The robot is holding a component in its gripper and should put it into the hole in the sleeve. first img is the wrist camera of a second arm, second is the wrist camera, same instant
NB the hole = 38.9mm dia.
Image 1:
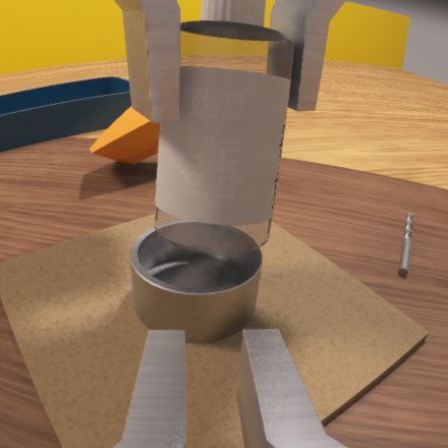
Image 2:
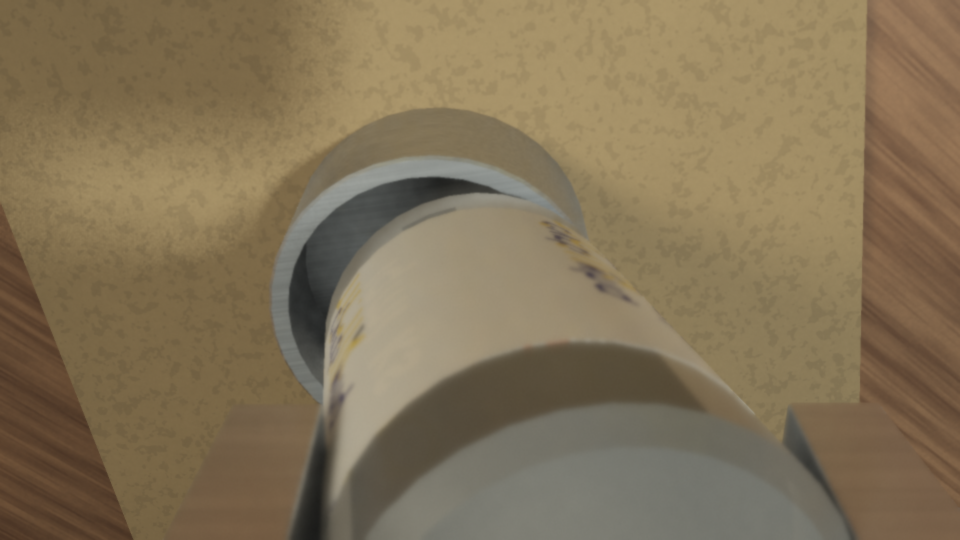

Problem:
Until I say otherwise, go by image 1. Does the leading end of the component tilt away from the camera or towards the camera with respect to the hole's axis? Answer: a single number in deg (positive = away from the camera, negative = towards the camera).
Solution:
-12
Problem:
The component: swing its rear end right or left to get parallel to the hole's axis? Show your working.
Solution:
Leading end at [211, 234]
50 mm back along its center line: [226, 79]
If it were straight, that would be at [218, 81]
The difference has a component of 9.3 px right
At about 3.49 px/mm, that's 9.3 / 3.49 = 2.7 mm
Its rear end leans asin(2.7 / 50) = 3° that way, so its leading end points left
Answer: left
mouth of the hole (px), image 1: [196, 251]
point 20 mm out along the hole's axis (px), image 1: [198, 196]
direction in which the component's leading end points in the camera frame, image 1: [-0.08, 0.90, 0.43]
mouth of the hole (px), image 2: [434, 313]
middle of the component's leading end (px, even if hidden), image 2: [473, 333]
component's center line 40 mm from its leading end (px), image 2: [534, 489]
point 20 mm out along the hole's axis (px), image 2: [427, 397]
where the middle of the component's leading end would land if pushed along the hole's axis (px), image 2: [474, 314]
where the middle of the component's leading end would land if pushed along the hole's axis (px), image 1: [210, 247]
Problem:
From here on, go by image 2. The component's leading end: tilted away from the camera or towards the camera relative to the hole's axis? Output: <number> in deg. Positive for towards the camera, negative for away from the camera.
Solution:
-10
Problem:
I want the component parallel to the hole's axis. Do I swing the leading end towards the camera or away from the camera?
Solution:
towards
